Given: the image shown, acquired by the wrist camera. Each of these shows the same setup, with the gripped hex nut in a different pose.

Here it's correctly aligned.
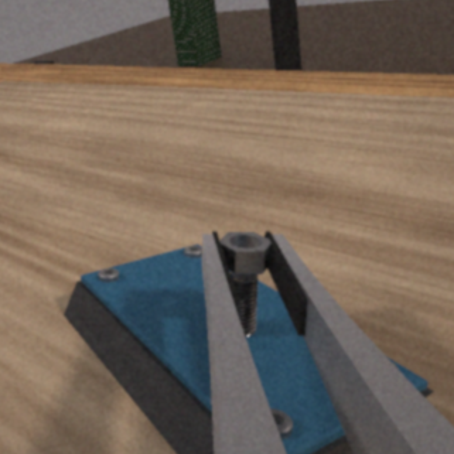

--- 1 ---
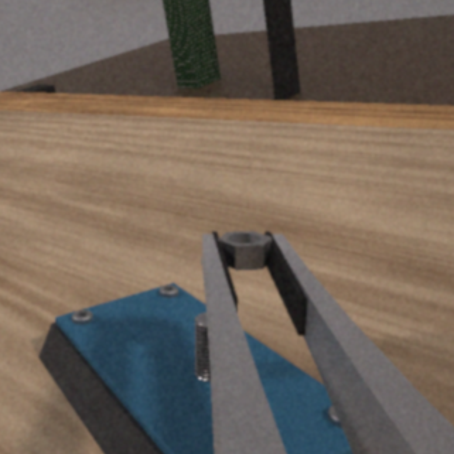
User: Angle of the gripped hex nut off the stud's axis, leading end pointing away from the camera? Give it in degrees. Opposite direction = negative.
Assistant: -3

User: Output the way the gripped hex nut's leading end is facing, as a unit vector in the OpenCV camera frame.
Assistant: [0.04, 0.99, 0.15]

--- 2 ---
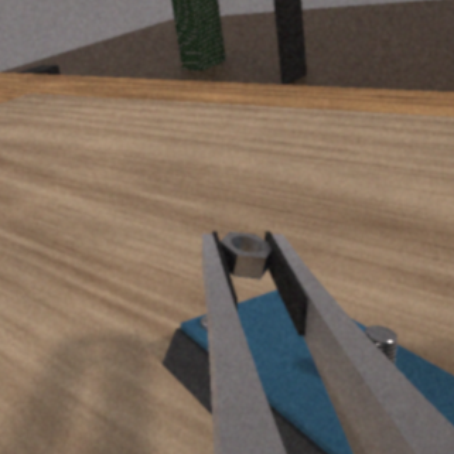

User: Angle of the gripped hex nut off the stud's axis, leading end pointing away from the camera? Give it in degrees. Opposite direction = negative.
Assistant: 3

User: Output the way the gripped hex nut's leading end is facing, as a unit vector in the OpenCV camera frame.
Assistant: [-0.11, 0.94, 0.33]

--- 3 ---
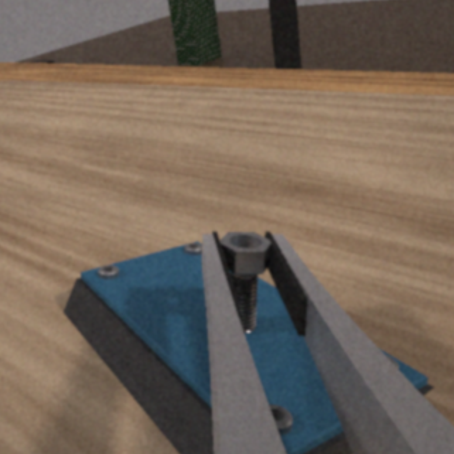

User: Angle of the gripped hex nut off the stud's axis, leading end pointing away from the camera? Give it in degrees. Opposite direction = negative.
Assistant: 0

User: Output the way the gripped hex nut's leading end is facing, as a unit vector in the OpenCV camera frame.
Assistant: [0.02, 0.97, 0.25]

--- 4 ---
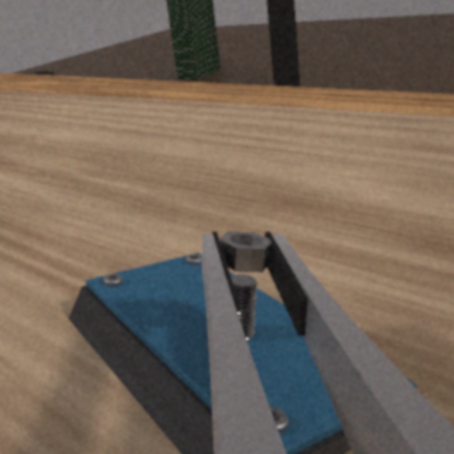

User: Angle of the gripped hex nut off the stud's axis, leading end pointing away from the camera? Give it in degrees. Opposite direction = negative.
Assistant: -2

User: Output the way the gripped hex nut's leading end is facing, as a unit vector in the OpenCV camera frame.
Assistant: [-0.03, 0.98, 0.20]

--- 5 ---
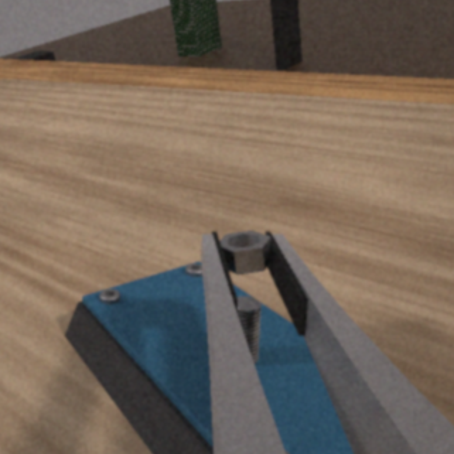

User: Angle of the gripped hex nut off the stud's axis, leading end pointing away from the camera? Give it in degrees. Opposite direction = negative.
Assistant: -1

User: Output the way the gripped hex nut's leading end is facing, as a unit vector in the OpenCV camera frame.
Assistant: [0.16, 0.96, 0.21]

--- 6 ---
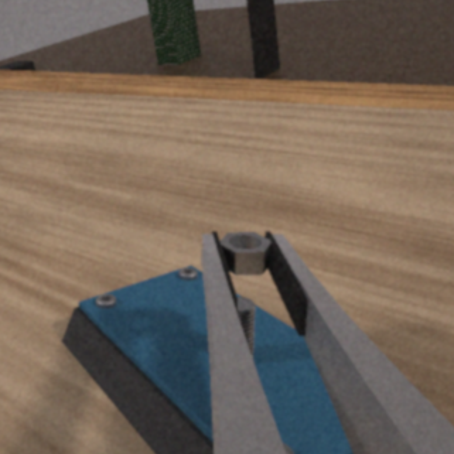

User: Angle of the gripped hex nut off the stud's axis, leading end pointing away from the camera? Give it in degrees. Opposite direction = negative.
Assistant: 1

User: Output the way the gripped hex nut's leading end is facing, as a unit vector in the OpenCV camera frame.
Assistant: [0.04, 0.96, 0.26]

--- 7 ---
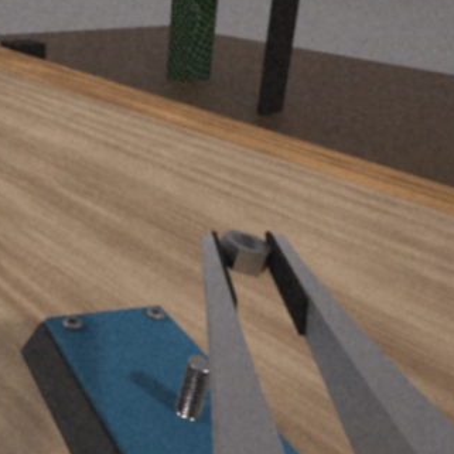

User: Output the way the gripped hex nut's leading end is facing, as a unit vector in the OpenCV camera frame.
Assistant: [-0.24, 0.94, 0.25]
